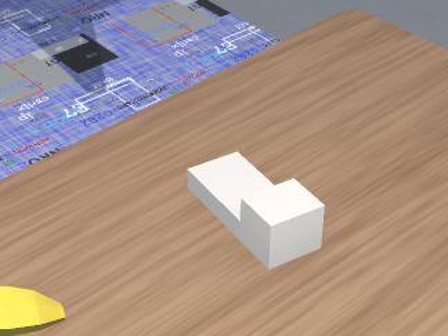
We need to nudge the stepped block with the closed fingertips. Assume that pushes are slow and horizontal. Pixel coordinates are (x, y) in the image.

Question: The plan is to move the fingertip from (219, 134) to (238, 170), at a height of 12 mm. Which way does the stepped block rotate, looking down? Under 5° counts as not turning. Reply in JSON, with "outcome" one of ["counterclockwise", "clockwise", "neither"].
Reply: {"outcome": "neither"}
